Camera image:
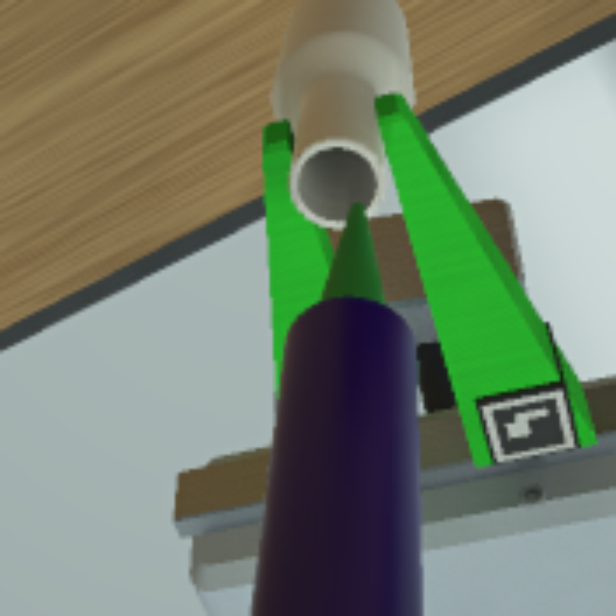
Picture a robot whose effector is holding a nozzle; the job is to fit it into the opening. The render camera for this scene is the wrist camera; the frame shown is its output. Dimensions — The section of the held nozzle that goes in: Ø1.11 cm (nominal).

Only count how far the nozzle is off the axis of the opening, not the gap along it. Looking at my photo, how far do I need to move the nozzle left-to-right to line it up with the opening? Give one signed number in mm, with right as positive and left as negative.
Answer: -3.3 mm
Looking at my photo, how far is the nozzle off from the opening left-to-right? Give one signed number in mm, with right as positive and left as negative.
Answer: +3.3 mm
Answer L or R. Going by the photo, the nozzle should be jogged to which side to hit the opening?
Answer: L
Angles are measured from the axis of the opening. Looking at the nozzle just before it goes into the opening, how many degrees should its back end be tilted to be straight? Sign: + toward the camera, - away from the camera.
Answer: +7°
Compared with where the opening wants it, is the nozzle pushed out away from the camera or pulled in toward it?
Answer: Pulled in
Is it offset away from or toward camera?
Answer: Toward
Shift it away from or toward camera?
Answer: Away
